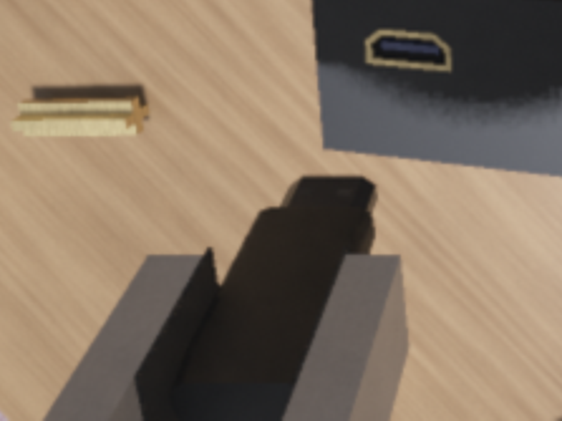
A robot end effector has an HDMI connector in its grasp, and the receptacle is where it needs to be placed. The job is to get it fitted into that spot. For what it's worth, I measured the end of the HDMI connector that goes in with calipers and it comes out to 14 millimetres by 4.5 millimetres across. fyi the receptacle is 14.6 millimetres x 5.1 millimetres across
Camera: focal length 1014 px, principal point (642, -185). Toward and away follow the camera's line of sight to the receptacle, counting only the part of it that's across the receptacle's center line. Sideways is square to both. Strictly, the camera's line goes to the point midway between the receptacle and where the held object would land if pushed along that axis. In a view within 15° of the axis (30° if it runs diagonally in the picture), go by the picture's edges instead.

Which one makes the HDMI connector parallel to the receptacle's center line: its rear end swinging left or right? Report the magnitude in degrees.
Left, 11.3°

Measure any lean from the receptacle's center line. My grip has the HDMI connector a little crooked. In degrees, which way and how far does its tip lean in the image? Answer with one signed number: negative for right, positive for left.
11.3°

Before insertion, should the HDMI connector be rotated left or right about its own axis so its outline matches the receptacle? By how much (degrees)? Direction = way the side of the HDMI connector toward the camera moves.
Left, 0.3°

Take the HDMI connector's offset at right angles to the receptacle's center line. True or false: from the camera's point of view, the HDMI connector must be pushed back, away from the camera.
False

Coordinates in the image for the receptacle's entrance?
(408, 49)

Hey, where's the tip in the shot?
(334, 186)

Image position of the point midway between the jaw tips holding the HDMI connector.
(285, 292)

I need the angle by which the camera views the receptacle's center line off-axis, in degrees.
35.6°

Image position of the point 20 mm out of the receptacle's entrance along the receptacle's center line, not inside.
(358, 104)

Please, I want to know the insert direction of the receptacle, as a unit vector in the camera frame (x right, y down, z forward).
[0.19, -0.24, 0.95]

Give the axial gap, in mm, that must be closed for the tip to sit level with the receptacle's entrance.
26.2 mm

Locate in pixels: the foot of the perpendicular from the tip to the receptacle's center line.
(340, 124)

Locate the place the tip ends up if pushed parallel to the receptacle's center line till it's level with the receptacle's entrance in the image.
(401, 104)

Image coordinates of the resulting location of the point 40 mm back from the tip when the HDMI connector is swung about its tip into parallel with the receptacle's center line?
(181, 372)
